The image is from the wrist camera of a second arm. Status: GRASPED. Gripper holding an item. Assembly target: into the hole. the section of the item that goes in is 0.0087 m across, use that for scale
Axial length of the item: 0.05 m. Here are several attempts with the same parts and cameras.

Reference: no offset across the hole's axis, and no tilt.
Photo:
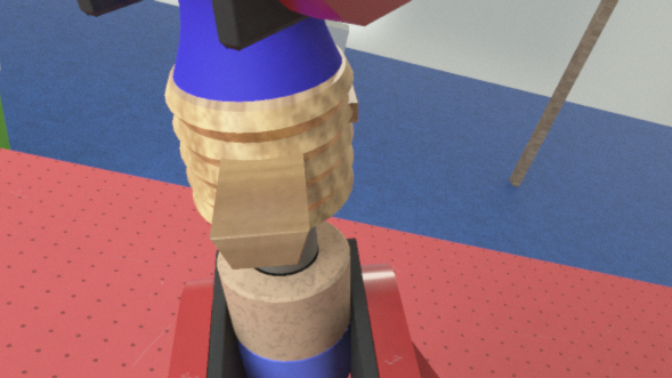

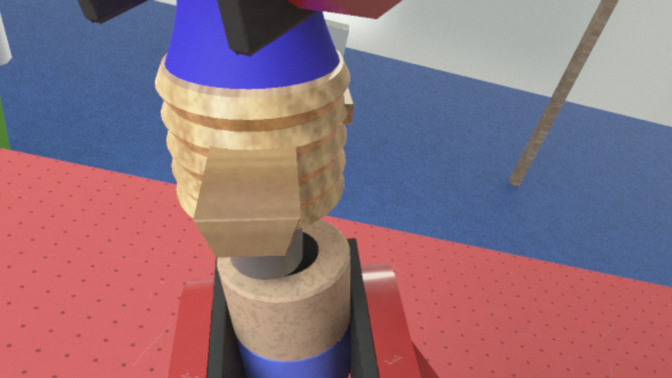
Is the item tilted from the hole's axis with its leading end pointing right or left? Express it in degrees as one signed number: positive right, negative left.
-5

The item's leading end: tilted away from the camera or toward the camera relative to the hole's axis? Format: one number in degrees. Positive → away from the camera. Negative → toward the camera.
-3

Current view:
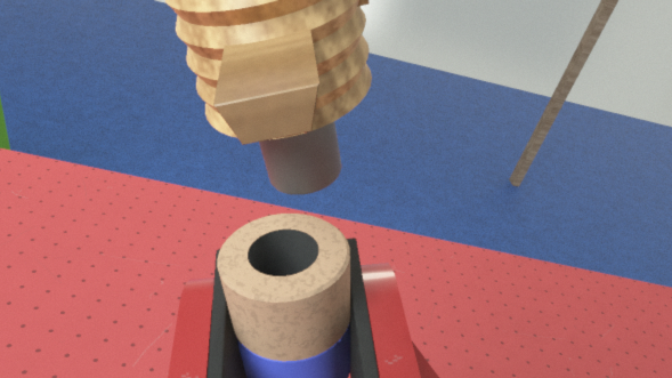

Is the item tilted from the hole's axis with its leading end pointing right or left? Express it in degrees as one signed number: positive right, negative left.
7

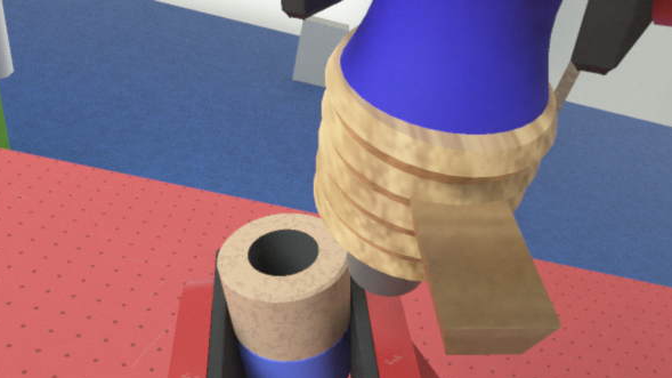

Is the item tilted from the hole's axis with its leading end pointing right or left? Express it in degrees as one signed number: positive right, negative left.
-8

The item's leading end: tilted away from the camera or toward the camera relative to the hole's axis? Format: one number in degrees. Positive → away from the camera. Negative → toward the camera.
7

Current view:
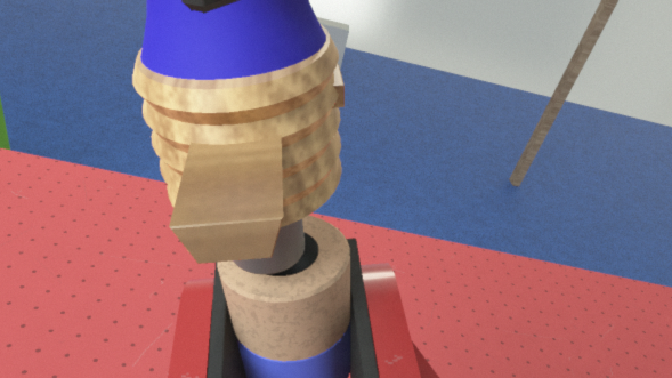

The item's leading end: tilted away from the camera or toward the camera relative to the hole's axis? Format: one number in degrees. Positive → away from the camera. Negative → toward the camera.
-1

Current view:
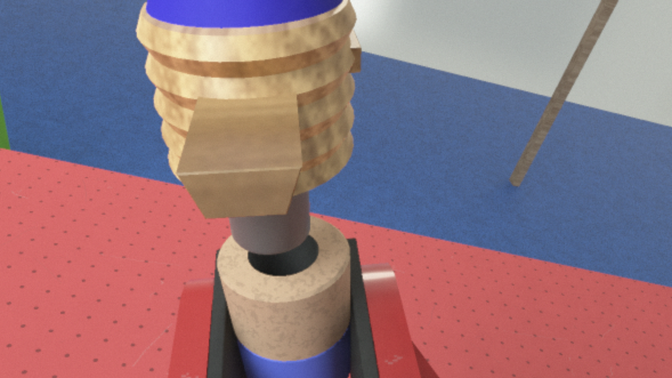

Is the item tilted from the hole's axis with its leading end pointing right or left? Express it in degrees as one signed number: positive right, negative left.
-2

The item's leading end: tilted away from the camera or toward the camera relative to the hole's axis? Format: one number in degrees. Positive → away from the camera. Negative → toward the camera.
-2

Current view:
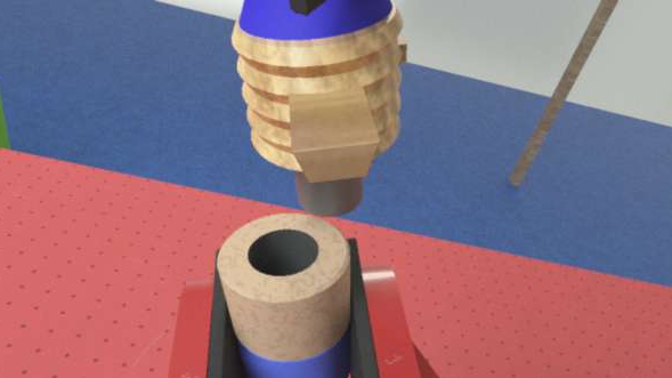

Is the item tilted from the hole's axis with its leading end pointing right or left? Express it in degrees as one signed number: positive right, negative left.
2

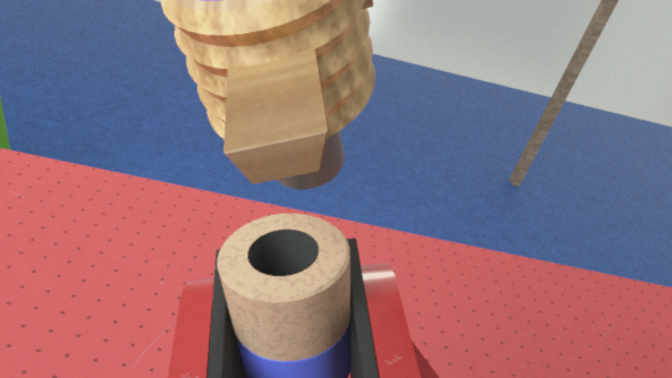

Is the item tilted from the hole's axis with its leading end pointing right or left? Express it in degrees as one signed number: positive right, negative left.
8

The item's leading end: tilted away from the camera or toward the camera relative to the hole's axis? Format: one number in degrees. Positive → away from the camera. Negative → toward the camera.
8
